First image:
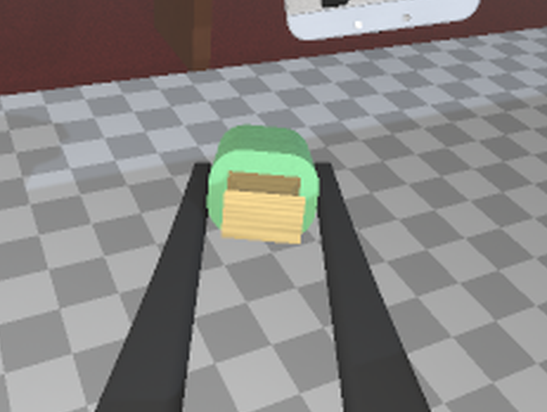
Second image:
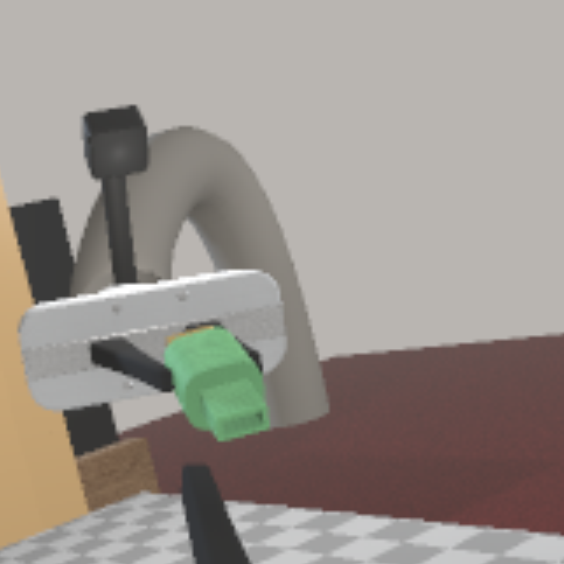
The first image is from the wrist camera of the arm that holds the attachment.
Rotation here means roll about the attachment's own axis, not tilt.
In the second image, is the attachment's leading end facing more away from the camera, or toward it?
Toward
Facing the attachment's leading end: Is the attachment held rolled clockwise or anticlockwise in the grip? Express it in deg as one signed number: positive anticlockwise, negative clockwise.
5.3
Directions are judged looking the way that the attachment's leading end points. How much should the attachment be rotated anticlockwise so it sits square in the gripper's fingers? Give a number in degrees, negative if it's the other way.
5.3
